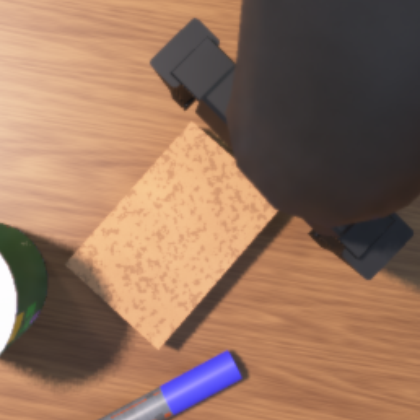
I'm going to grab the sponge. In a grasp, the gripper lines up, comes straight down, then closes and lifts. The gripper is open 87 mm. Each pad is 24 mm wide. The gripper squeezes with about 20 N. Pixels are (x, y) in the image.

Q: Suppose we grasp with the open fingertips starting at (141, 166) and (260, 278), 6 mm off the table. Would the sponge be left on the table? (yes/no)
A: no
